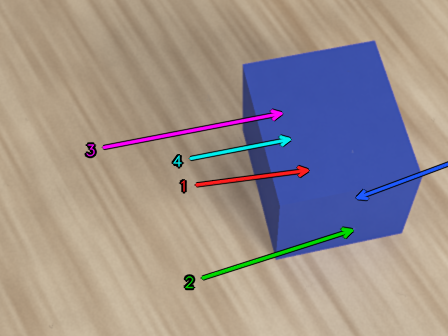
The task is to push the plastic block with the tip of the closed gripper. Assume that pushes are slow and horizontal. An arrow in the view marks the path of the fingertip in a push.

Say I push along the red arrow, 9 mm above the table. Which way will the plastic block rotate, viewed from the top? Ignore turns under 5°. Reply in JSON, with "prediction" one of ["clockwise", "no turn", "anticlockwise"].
{"prediction": "no turn"}
